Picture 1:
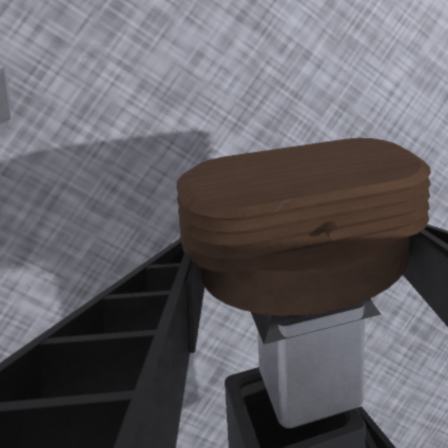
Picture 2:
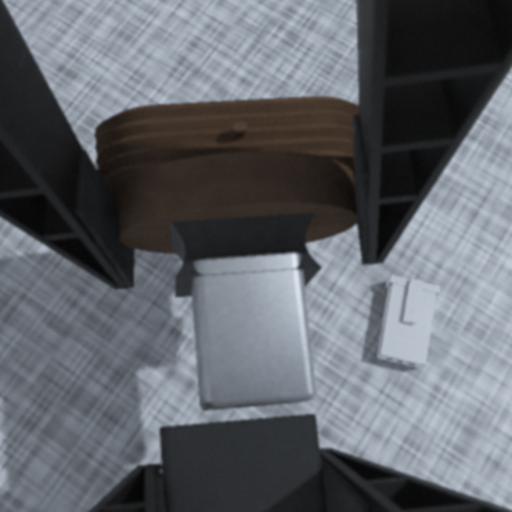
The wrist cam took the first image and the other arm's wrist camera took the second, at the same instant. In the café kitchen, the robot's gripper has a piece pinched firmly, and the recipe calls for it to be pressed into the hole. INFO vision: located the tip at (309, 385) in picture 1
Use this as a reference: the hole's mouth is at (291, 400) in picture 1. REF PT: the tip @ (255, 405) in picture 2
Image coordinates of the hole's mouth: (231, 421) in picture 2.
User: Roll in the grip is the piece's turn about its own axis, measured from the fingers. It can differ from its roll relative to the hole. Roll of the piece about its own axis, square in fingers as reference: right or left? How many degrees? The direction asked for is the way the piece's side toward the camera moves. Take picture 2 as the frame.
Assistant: 12° right
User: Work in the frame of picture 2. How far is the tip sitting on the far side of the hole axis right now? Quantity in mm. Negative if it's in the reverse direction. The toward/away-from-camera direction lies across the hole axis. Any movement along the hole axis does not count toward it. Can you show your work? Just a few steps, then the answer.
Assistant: Picture 2: tip at (255, 405), hole at (231, 421)
Picture 1: tip at (309, 385), hole at (291, 400)
Let g be the gap along the axis, d the offset away from picture 2's camera, and s the offset to the right in picture 2
s ≈ 4.8 mm
In picture 2 it looks 2.5 mm out along the axis: 1.0 g - 0.01 d = 2.5
In picture 1 it looks 3.0 mm out along the axis: 0.72 g + 0.68 d + 0.15 s = 3.0
Solving: g = 2.5 mm, d = 0.7 mm
Answer: +0.7
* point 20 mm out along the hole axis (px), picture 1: (289, 329)
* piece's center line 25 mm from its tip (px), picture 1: (307, 296)
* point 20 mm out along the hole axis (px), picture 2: (222, 317)
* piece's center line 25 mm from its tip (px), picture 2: (243, 278)
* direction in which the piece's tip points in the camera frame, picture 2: [0.08, 0.97, -0.24]
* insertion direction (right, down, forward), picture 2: [0.08, 0.97, -0.24]
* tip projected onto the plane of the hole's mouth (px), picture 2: (256, 418)
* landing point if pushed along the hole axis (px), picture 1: (309, 394)
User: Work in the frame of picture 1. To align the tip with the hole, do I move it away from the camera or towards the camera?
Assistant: towards
